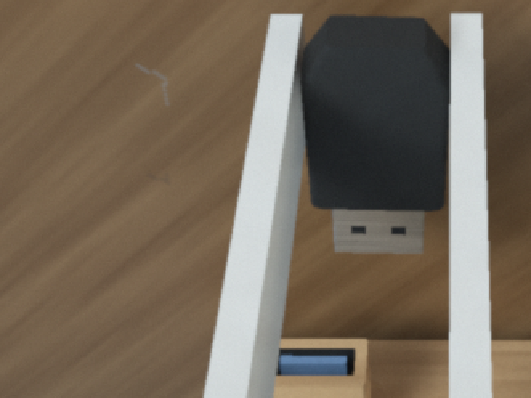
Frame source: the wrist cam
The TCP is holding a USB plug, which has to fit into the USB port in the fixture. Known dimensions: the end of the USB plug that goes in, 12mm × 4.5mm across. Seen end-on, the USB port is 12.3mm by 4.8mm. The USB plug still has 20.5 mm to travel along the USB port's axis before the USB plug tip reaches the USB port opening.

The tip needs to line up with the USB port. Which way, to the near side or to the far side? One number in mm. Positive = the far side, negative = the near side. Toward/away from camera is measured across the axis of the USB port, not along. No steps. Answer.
-3.8

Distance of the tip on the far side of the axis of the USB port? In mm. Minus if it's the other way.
3.8

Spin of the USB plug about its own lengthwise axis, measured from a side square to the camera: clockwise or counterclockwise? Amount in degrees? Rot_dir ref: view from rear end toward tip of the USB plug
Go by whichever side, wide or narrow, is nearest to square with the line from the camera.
3° clockwise

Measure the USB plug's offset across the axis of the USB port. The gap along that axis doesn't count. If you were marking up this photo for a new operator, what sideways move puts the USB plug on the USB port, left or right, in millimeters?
Left, 10.7 mm

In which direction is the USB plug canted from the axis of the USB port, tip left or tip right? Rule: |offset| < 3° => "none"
none

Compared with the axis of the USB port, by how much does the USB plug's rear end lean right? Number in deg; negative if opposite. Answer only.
1

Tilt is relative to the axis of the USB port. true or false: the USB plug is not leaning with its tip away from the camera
false

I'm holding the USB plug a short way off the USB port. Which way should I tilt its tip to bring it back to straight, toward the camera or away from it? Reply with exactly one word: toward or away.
toward
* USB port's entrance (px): (312,361)
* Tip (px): (379,239)
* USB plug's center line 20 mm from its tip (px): (378,150)
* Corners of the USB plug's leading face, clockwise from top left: (336,225), (423,226), (423,254), (334,253)
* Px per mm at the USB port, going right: 7.0
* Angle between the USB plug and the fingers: 84°
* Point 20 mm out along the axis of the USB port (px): (302,271)
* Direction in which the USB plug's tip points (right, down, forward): [-0.04, 0.67, 0.74]
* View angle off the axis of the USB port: 36°
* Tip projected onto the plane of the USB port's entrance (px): (383,332)
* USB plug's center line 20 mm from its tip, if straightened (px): (374,133)
